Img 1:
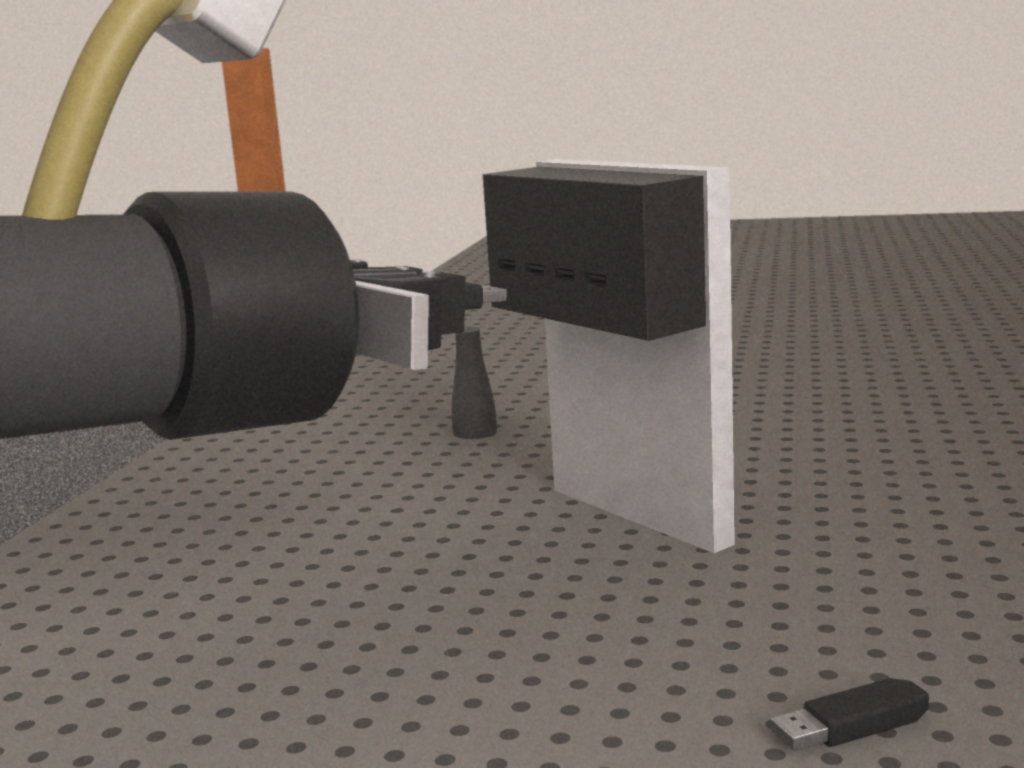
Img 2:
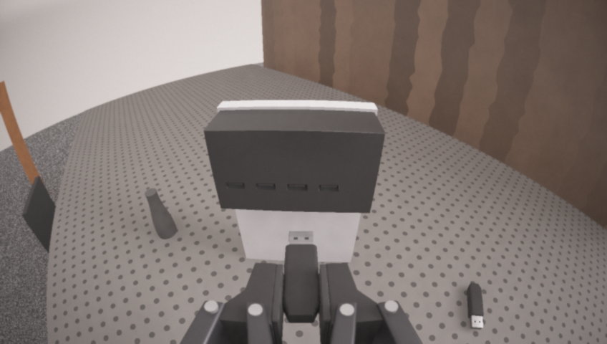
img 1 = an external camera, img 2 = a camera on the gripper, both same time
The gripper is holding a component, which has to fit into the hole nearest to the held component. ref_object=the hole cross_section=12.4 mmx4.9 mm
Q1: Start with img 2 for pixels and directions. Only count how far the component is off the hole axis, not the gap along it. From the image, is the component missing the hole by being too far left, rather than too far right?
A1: No
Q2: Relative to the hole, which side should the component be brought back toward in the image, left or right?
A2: Left
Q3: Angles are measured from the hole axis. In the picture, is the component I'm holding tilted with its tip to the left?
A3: Yes
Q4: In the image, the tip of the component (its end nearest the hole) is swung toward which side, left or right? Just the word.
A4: left
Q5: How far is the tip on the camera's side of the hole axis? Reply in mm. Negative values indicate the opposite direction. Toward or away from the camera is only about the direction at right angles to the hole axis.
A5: -0.6
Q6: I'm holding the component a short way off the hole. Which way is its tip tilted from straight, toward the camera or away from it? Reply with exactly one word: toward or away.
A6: away
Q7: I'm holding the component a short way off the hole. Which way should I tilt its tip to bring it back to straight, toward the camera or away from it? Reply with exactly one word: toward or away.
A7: toward
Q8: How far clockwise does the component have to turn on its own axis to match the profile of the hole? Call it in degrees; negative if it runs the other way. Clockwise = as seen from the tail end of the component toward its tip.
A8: 0
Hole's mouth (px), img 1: x=564, y=274
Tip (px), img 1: x=496, y=293
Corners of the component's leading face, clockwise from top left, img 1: x=487, y=285, x=506, y=289, x=506, y=301, x=486, y=297
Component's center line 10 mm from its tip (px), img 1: x=476, y=294
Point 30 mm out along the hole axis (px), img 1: x=504, y=287
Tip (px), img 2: x=301, y=234
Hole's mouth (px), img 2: x=297, y=187
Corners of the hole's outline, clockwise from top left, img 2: x=286, y=184, x=307, y=184, x=307, y=191, x=286, y=190
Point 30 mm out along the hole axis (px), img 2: x=293, y=223
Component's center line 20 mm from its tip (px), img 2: x=301, y=263
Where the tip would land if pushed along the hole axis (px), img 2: x=303, y=188
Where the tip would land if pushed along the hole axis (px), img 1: x=570, y=277
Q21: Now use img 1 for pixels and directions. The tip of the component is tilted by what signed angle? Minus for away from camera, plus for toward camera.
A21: -4°
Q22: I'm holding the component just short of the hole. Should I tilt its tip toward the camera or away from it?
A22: Toward the camera.
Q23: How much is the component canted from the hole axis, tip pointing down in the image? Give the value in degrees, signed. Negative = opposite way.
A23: 6
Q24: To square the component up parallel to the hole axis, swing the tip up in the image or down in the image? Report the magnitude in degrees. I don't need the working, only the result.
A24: 6 degrees up
